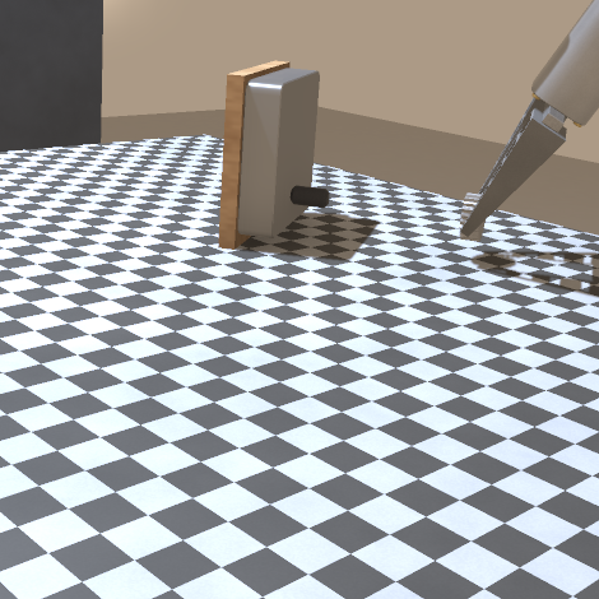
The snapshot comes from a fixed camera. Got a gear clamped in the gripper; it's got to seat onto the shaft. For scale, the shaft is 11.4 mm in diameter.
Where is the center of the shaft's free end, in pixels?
(328, 198)

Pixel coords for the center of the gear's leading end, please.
(464, 216)

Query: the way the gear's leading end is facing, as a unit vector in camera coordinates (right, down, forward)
[-0.94, -0.15, 0.32]

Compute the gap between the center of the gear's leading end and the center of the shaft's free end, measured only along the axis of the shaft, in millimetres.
79 mm

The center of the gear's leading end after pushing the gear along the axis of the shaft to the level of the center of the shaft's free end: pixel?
(329, 199)

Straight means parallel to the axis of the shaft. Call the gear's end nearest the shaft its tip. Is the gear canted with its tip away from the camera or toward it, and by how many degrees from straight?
Tip away from the camera, 4°

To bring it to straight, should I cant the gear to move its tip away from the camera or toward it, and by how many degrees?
Tip toward the camera, 4°

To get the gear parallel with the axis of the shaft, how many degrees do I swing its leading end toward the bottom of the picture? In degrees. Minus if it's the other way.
1

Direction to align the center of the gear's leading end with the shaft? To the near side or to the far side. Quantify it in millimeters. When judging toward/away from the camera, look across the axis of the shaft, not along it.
Unclear from this view: somewhere between 11 mm to the near side and 5 mm to the far side. A closer look or another angle would help.

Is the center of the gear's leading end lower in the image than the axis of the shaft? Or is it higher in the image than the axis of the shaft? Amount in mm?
0 mm
